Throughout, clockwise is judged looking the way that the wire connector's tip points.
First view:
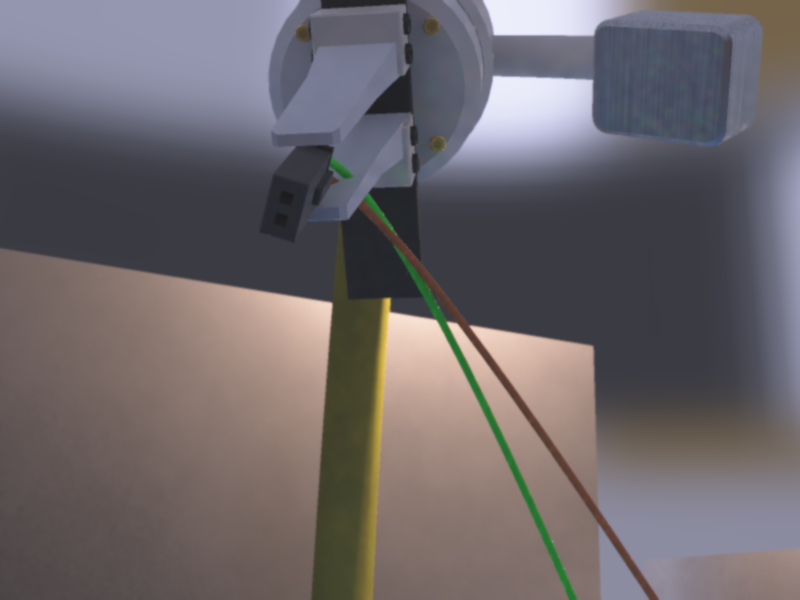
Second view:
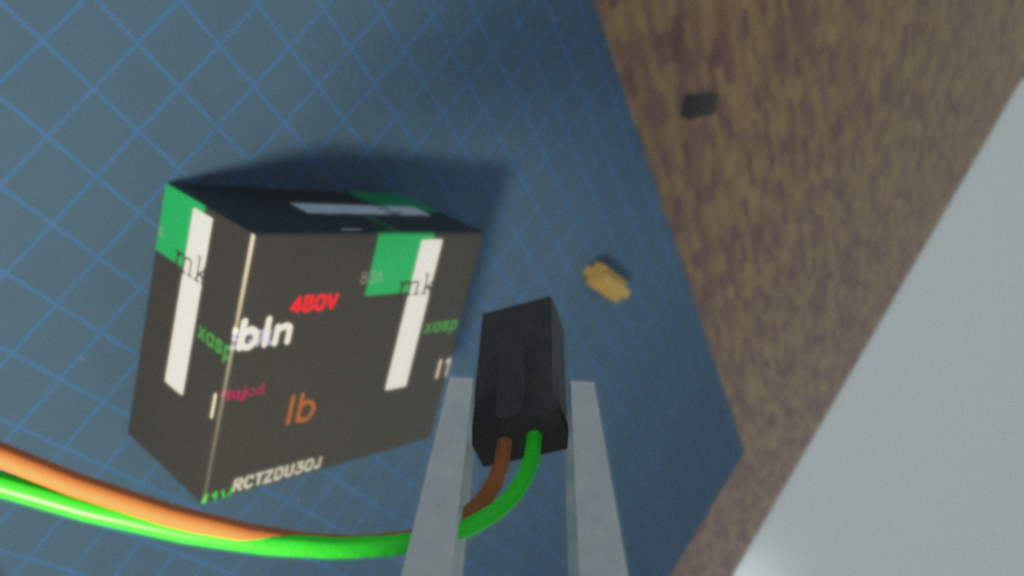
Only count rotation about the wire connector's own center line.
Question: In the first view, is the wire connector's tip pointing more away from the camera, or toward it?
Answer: toward
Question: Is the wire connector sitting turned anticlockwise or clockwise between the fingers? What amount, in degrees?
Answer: anticlockwise, 20°
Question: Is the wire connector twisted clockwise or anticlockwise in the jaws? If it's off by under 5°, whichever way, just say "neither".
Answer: anticlockwise
